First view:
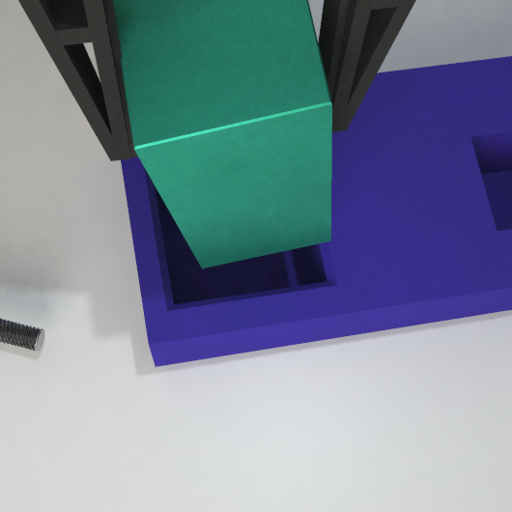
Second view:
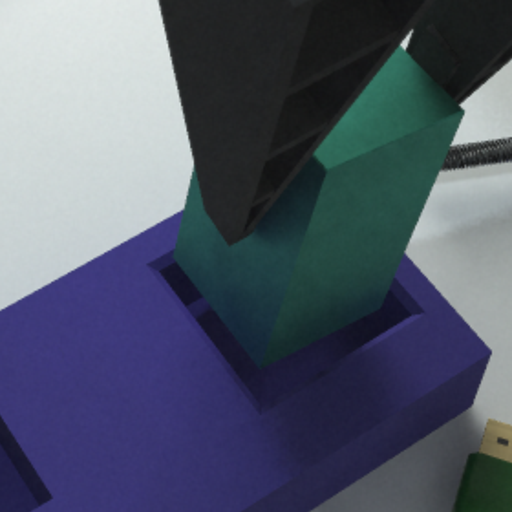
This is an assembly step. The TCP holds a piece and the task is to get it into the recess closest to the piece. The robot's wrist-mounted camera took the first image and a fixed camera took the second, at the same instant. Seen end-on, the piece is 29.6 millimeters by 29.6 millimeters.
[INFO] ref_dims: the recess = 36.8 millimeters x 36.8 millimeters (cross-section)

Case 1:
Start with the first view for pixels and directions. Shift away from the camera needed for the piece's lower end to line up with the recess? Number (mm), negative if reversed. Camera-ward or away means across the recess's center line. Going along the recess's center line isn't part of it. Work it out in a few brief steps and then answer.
The first view: leading end at (254, 195), recess at (238, 218)
The second view: leading end at (276, 283), recess at (284, 288)
Let g be the gap along the axis, d the offset away from the first view's camera, and s the offset to the right in the first view
s ≈ 3.0 mm
In the first view it looks 5.6 mm out along the axis: 0.41 g + 0.91 d - 0.02 s = 5.6
In the second view it looks 0.8 mm out along the axis: 0.51 g - 0.79 d - 0.34 s = 0.8
Solving: g = 7.8 mm, d = 2.7 mm
So: -2.7
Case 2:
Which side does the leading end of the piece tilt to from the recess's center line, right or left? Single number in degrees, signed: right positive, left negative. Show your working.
Leading end at (254, 195)
50 mm back along its center line: (221, 66)
If it were straight, that would be at (277, 55)
The difference has a component of 53.7 px left
At about 6.26 px/mm, that's 53.7 / 6.26 = 8.6 mm
Its upper end leans asin(8.6 / 50) = 10° that way, so its leading end points right
So: +10
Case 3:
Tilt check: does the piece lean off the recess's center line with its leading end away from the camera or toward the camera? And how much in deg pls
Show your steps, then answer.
Leading end at (254, 195)
50 mm back along its center line: (221, 66)
If it were straight, that would be at (277, 55)
The difference has a component of 16.0 px toward the camera
At about 5.45 px/mm, that's 16.0 / 5.45 = 2.9 mm
Its upper end leans asin(2.9 / 50) = 3° that way, so its leading end points away from the camera
So: away, 3°
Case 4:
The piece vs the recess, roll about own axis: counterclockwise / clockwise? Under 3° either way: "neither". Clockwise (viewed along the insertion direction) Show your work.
Across its leading end, its midline runs from (191, 209) to (317, 181)
Matched to the recess, that would run from (191, 209) to (317, 181)
So it's rolled about 0°
So: neither
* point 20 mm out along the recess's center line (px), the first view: (243, 178)
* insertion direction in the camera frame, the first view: [-0.05, 0.24, 0.97]
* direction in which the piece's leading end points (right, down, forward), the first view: [0.13, 0.20, 0.97]
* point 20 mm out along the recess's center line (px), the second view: (289, 235)
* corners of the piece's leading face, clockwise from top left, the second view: (172, 258), (291, 205), (380, 309), (259, 370)
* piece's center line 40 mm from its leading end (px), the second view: (320, 148)
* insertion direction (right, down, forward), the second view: [0.02, 0.56, 0.83]
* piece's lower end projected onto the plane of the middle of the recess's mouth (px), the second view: (274, 303)
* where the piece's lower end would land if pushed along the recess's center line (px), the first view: (251, 209)
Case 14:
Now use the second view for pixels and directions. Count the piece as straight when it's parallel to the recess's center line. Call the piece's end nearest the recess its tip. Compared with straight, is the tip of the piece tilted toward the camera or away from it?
The tip is tilted 7° toward the camera.
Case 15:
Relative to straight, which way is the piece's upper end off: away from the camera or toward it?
Its upper end is off away from the camera.
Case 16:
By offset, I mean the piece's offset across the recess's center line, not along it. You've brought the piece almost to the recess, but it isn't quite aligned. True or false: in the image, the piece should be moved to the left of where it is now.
False
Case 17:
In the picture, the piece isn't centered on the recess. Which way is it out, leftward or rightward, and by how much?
Leftward, 1.7 mm
